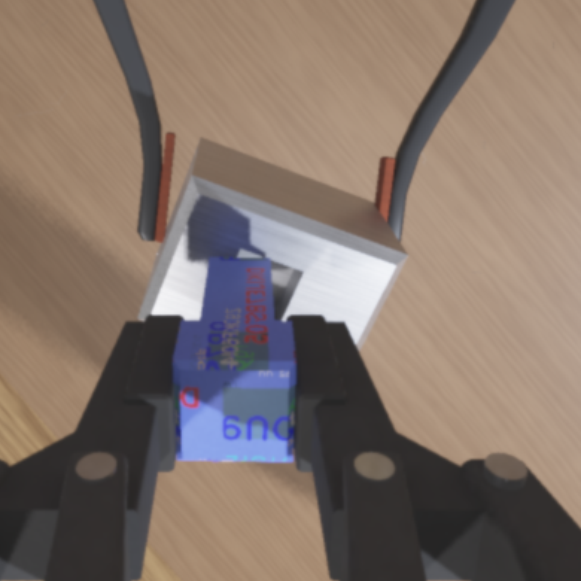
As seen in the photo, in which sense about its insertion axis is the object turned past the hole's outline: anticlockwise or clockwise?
anticlockwise
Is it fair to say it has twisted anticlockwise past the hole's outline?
Yes
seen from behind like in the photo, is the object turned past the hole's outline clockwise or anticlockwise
anticlockwise
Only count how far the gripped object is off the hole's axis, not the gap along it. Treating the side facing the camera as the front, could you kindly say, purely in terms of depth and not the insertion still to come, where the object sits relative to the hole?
In front of it
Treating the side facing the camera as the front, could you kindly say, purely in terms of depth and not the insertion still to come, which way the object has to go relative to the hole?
Toward the back
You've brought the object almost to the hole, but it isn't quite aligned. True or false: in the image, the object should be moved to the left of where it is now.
False
